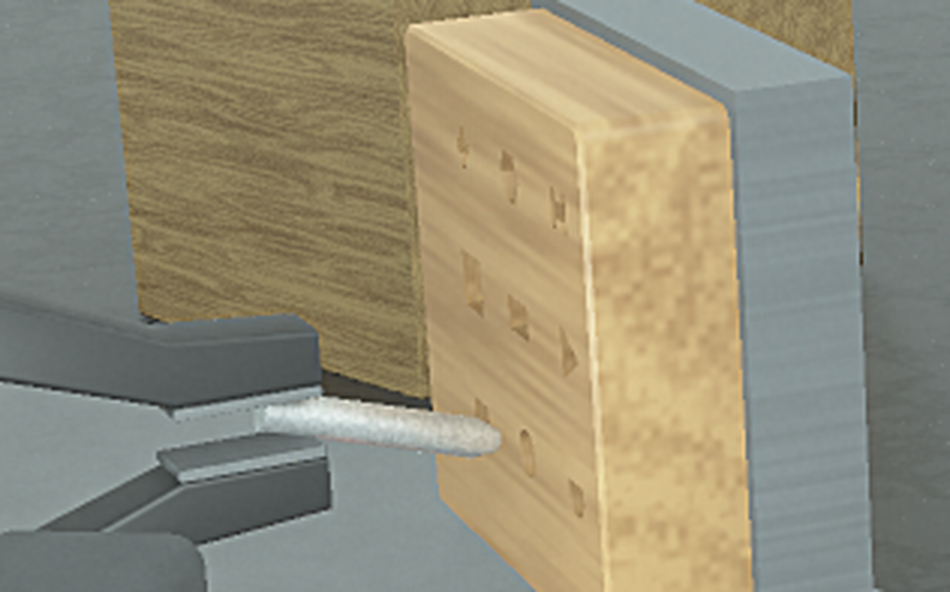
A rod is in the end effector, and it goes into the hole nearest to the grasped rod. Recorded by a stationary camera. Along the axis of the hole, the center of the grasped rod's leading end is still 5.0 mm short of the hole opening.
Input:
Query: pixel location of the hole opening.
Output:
(527, 454)
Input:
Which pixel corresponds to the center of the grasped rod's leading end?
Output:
(496, 440)
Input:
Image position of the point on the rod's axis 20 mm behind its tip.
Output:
(370, 424)
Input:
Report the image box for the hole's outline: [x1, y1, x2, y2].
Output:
[519, 429, 535, 478]
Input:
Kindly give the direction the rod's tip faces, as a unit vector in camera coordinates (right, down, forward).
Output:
[0.92, 0.12, 0.38]
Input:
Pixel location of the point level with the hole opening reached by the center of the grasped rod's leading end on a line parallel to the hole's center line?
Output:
(528, 435)
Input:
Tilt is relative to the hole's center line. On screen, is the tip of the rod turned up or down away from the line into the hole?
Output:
down
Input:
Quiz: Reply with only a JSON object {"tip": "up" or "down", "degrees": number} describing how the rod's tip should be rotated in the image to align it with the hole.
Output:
{"tip": "up", "degrees": 16}
